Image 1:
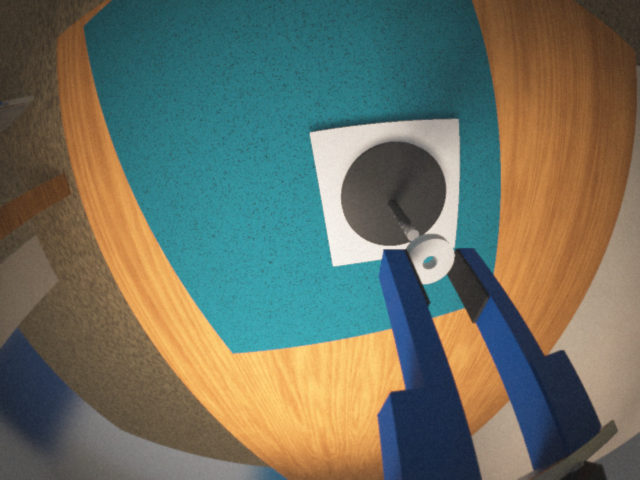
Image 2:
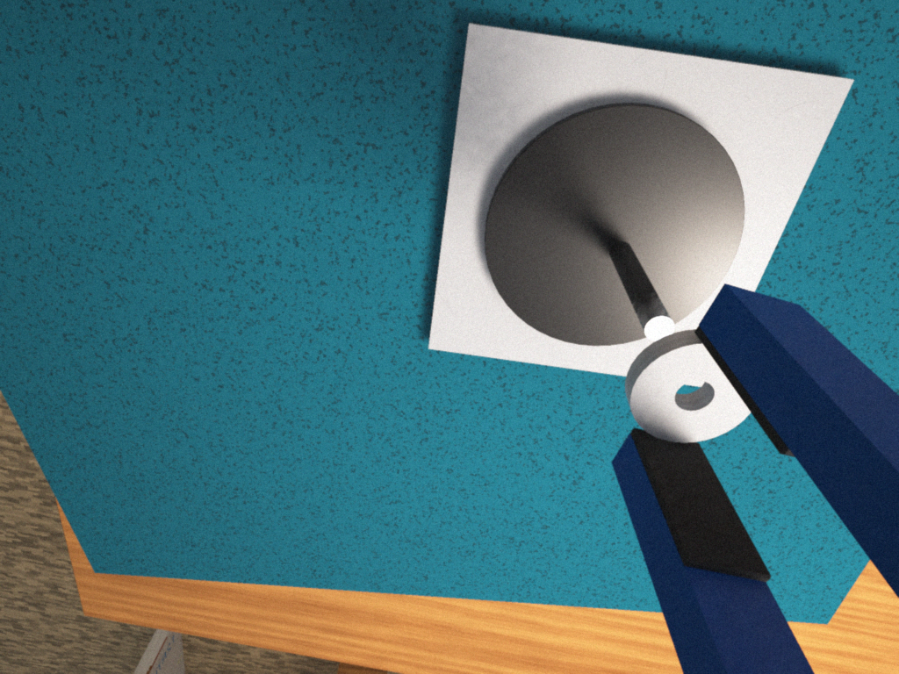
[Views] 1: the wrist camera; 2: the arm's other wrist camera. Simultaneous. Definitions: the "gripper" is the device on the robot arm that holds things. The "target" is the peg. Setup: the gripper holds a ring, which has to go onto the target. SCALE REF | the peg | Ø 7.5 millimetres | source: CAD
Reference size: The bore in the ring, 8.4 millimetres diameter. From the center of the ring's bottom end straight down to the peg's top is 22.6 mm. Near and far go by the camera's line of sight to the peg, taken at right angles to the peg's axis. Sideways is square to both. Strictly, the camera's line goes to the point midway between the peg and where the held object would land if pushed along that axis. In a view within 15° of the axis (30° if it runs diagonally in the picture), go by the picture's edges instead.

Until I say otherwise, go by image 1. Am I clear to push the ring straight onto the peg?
Yes. It's lined up and straight, so push it straight on.
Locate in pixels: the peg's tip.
(413, 235)
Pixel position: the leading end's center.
(426, 256)
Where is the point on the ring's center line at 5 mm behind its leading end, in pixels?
(429, 261)
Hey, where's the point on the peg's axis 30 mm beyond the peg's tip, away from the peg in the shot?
(431, 263)
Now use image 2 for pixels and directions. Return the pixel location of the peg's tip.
(659, 328)
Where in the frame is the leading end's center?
(686, 379)
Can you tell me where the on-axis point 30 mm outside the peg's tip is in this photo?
(695, 399)
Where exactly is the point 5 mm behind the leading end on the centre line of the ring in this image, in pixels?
(693, 393)
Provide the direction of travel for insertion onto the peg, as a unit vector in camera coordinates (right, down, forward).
[0.07, -0.53, 0.85]
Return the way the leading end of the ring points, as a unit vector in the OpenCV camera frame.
[0.06, -0.53, 0.84]
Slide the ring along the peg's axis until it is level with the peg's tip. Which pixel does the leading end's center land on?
(660, 328)
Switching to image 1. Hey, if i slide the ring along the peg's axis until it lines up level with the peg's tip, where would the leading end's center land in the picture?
(413, 235)
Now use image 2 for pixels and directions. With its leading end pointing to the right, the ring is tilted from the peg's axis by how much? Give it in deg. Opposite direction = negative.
0
